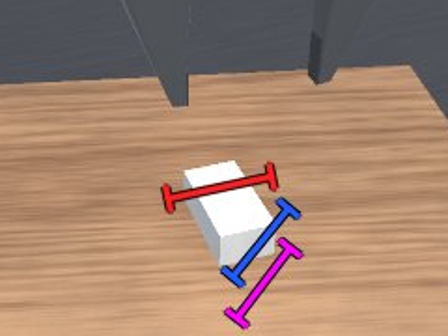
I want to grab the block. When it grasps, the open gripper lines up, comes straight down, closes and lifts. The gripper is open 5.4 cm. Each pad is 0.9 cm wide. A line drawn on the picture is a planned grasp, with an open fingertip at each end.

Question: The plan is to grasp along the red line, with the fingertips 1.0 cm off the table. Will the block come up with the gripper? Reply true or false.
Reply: true
